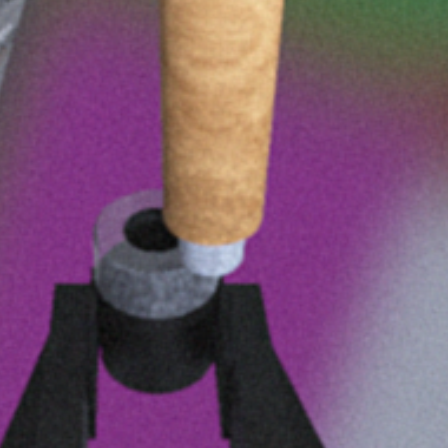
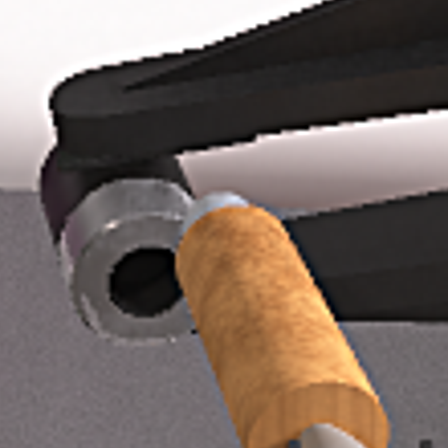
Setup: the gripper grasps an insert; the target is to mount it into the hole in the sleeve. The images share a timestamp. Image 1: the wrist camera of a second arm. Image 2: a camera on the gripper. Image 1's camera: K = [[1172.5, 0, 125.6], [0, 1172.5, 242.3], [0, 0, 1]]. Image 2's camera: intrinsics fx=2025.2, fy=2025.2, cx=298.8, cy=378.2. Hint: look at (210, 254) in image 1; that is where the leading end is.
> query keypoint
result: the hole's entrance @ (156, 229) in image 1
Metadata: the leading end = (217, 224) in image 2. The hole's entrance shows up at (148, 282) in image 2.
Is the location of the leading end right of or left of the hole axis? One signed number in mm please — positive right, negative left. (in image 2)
9.1
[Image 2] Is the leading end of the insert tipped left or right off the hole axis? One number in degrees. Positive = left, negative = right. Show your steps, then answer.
Leading end at (217, 224)
30 mm back along its center line: (287, 376)
If it were straight, that would be at (287, 376)
The difference has a component of 0.0 px right
At about 10.91 px/mm, that's 0.0 / 10.91 = 0.0 mm
Its rear end leans asin(0.0 / 30) = 0° that way
Final answer: 0
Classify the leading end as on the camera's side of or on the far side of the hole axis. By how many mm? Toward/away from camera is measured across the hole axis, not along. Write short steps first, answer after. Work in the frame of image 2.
Image 2: leading end at (217, 224), hole at (148, 282)
Image 1: leading end at (210, 254), hole at (156, 229)
Let g be the gap along the axis, d the offset away from image 2's camera, and s the offset to the right in image 2
s ≈ 9.1 mm
In image 2 it looks -3.0 mm out along the axis: 0.52 g + 0.85 d - 0.03 s = -3.0
In image 1 it looks -3.1 mm out along the axis: 0.73 g - 0.13 d - 0.67 s = -3.1
Solving: g = 3.2 mm, d = -5.2 mm
Final answer: Camera's side, 5.2 mm
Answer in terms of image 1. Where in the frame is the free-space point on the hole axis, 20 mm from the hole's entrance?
(155, 105)
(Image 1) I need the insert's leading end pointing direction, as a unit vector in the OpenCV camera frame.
[0.02, 0.72, 0.69]
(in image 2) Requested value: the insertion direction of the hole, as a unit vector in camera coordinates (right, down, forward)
[-0.25, -0.53, 0.81]
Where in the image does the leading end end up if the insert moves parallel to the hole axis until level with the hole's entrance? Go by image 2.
(211, 210)
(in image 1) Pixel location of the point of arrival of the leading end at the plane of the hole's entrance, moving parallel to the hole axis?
(210, 272)
